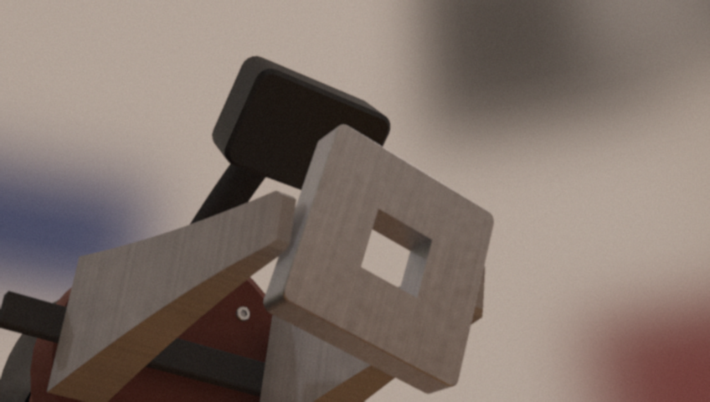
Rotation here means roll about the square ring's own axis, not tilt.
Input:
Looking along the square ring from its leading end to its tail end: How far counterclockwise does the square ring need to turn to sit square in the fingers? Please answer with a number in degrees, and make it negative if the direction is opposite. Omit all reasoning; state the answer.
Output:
10
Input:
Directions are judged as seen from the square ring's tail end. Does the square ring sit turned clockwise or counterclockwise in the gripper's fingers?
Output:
counterclockwise
